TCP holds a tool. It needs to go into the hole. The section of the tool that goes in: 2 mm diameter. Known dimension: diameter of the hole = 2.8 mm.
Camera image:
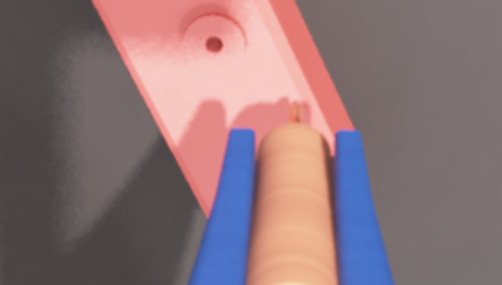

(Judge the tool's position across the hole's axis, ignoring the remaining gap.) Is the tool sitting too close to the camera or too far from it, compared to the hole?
Too far

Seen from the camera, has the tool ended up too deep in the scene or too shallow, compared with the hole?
Too deep

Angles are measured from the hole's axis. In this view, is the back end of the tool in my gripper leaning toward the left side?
No

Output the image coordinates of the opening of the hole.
(214,44)

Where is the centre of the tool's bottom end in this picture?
(295,101)

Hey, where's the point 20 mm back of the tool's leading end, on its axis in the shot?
(294,170)

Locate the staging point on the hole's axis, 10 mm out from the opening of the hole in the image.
(206,73)

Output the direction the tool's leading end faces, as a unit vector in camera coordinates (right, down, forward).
[0.01, -0.34, 0.94]

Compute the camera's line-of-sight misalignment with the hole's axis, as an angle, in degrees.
25

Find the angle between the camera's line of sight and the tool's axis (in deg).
27

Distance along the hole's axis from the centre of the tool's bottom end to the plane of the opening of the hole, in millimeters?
5 mm

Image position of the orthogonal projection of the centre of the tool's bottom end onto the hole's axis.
(210,57)

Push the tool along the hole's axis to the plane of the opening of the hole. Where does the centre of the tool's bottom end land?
(296,87)

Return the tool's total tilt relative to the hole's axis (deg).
2
